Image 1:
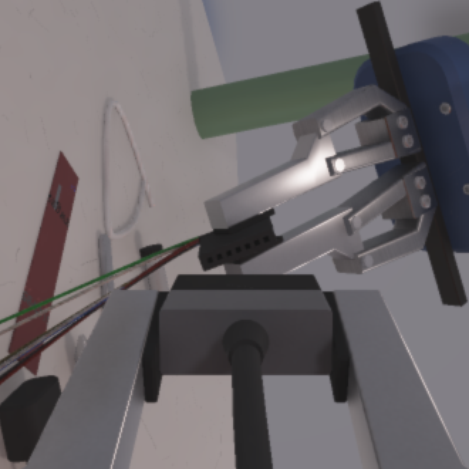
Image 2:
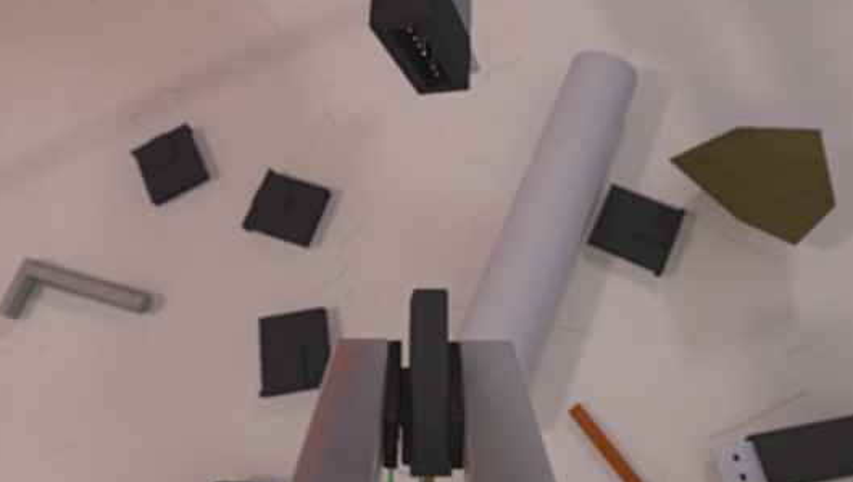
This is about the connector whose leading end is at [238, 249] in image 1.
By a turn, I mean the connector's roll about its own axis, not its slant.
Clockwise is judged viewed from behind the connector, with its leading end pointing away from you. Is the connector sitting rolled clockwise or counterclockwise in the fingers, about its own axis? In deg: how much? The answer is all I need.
3 degrees clockwise
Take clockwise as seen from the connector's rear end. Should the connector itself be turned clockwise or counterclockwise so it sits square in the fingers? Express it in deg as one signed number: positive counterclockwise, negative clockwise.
3
